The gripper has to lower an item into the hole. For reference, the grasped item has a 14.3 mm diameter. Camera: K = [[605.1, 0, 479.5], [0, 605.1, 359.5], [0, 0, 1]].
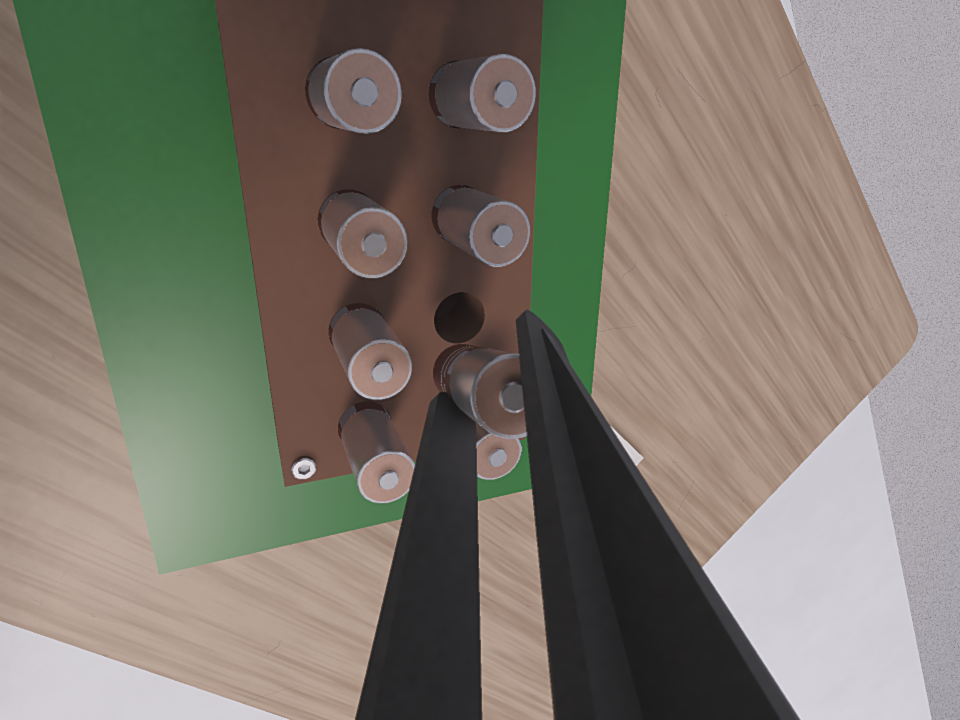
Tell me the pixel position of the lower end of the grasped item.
x=461, y=372
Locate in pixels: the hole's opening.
x=459, y=318
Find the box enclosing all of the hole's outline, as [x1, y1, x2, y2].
[434, 292, 484, 343]
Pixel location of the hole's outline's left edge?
x=434, y=321
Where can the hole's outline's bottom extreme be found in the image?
x=460, y=343
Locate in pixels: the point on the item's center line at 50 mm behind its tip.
x=513, y=396
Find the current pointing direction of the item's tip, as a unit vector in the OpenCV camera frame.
[-0.20, -0.06, 0.98]
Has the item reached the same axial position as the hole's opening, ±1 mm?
no
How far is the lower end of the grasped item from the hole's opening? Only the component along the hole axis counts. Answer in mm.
20 mm
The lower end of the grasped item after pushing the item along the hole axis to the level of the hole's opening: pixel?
x=437, y=345
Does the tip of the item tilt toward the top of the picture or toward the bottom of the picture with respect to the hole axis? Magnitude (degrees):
down, 19°
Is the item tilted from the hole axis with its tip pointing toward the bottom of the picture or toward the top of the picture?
down
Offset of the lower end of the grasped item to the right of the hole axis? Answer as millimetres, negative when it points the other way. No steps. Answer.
-7
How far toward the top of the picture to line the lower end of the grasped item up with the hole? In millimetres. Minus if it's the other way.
7
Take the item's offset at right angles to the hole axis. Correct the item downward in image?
No
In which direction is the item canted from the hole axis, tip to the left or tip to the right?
right
